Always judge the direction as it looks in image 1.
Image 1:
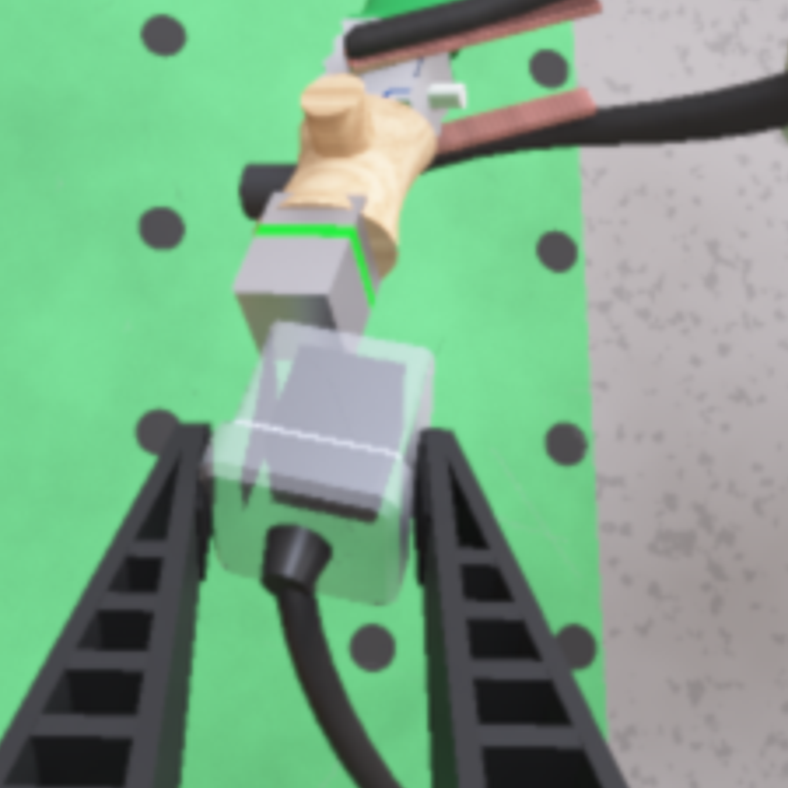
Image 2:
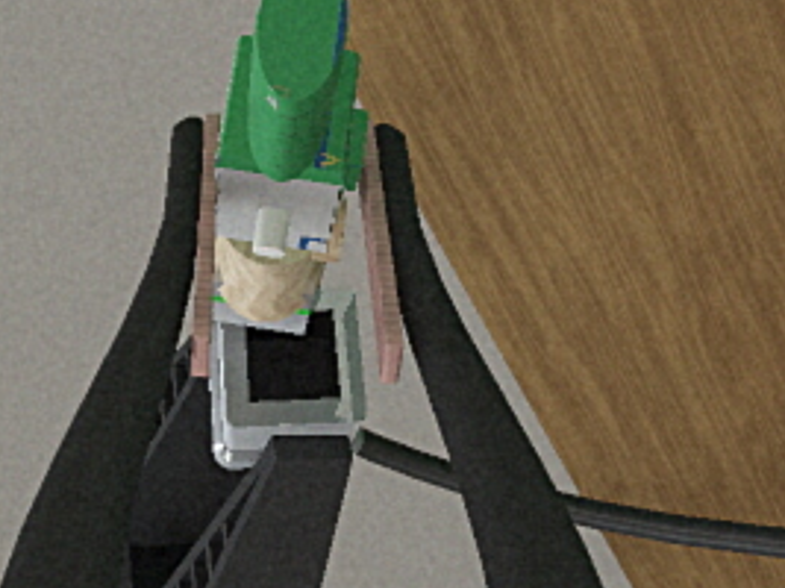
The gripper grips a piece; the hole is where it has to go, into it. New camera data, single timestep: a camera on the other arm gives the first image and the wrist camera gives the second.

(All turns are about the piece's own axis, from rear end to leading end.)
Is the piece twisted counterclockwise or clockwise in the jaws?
Counterclockwise
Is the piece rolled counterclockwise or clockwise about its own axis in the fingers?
Counterclockwise
